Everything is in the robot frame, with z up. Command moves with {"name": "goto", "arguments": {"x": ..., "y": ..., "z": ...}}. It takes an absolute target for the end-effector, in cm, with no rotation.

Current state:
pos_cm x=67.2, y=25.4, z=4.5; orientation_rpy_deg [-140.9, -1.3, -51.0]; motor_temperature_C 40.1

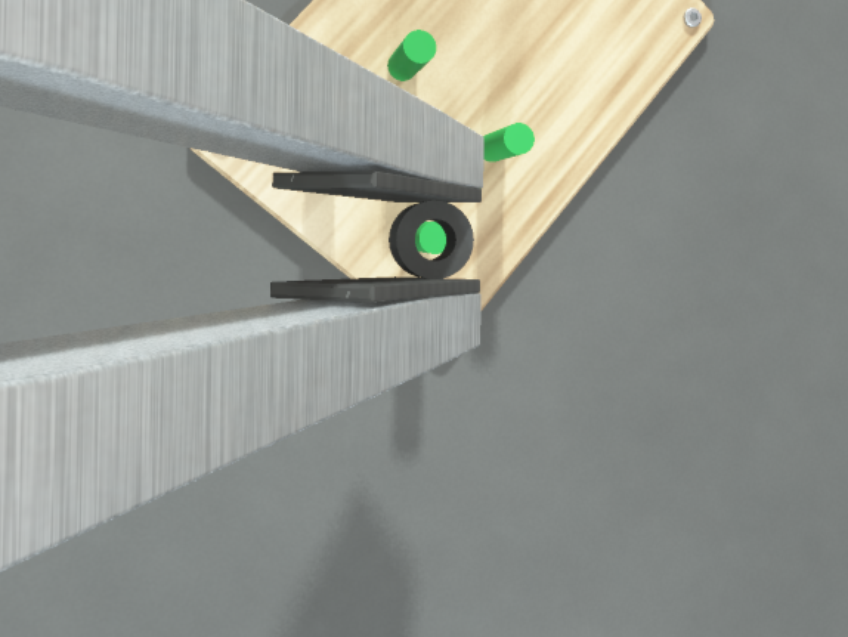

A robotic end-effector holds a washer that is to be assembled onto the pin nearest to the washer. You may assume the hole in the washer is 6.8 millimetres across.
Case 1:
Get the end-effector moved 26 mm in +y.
{"name": "goto", "arguments": {"x": 67.2, "y": 28.0, "z": 4.5}}
